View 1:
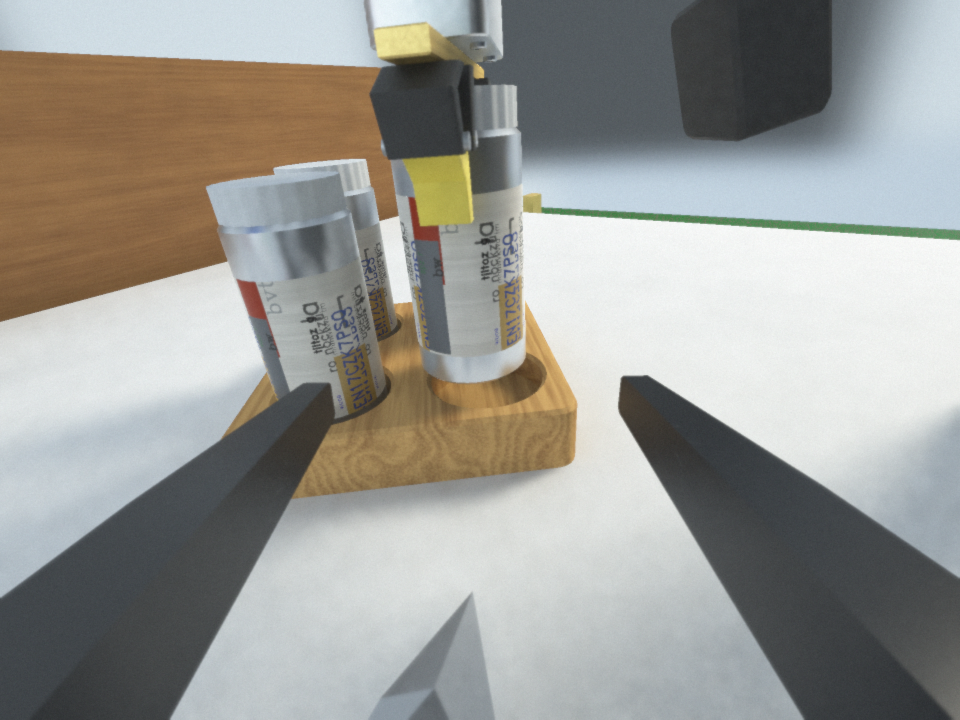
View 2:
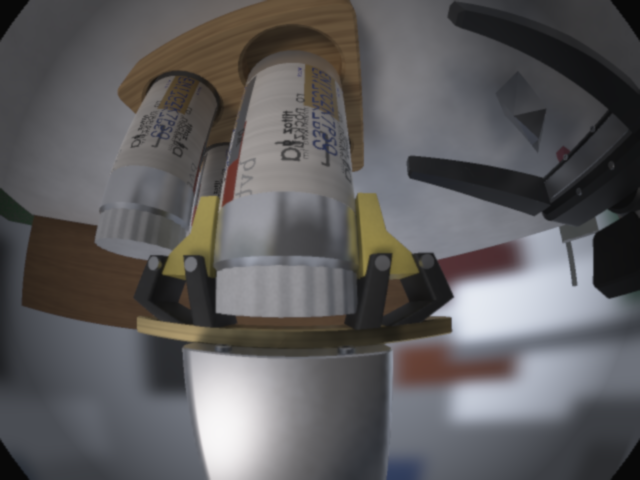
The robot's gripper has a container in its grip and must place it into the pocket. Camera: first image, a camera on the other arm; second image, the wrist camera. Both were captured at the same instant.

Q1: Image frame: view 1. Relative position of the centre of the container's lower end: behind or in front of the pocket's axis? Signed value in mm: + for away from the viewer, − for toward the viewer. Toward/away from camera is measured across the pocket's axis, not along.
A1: -1
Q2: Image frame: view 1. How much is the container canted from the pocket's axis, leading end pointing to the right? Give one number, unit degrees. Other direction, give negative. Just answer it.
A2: 0
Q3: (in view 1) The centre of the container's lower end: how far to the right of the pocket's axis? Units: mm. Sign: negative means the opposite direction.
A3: -5
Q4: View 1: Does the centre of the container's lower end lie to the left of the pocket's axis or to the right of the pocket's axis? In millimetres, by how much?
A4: Left, 5 mm
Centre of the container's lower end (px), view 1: (473, 359)
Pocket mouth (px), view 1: (486, 373)
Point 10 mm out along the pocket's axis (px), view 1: (485, 354)
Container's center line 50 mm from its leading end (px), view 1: (464, 249)
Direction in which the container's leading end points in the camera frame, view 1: [0.07, 0.88, 0.48]
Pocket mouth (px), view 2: (291, 70)
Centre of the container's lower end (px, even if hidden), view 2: (293, 87)
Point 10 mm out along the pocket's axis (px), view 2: (290, 81)
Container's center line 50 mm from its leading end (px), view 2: (288, 165)
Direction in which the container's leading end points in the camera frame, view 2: [-0.02, -0.96, 0.27]
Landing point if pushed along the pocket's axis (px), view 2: (294, 78)
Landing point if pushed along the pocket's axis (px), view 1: (475, 375)
